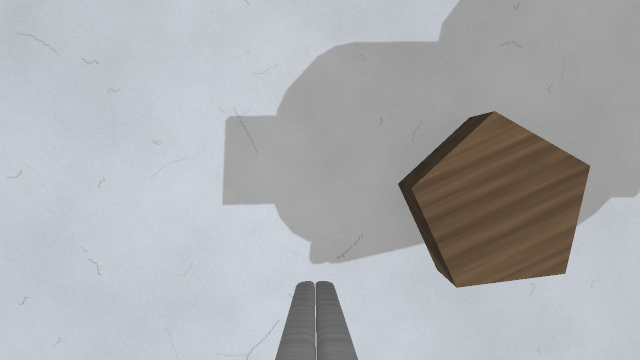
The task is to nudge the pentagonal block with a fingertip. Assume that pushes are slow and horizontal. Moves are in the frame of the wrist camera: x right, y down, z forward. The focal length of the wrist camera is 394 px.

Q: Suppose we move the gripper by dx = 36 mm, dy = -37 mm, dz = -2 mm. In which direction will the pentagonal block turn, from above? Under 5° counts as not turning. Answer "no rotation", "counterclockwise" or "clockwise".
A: clockwise

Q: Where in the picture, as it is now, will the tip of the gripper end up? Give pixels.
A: [436, 166]
